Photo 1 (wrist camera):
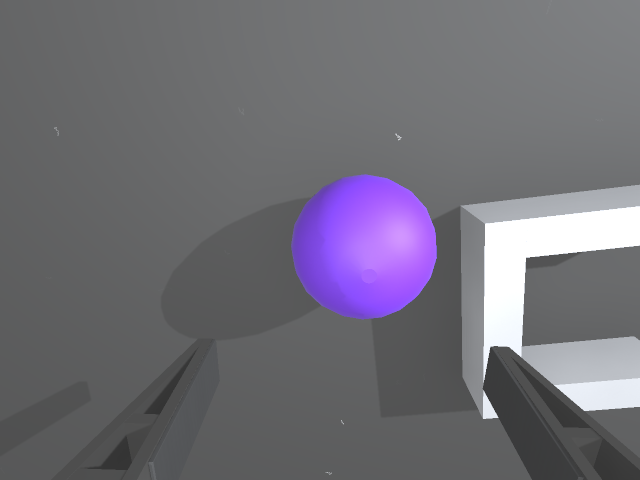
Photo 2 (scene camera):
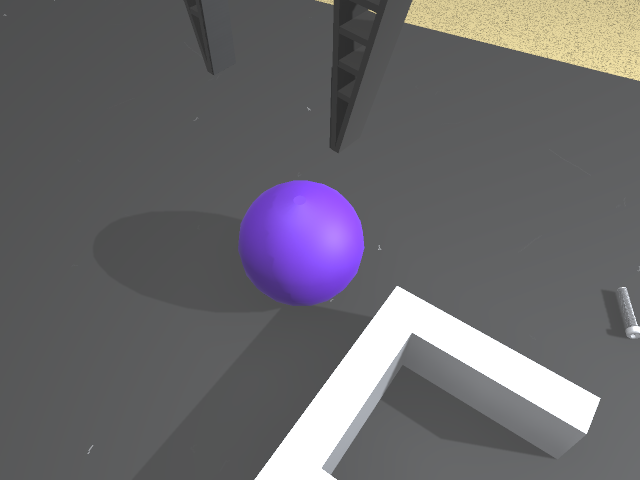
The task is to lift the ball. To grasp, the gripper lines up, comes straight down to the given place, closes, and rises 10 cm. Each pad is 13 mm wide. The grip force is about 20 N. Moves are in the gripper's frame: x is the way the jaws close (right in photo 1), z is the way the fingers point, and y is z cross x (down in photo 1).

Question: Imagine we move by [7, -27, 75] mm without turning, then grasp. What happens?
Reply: It slips out as the fingers close.

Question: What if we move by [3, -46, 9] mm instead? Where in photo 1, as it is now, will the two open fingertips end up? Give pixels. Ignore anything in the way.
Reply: [226, 170] and [515, 174]

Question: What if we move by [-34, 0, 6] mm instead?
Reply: [99, 341] and [346, 348]

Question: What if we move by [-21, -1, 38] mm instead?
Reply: [188, 286] and [381, 291]
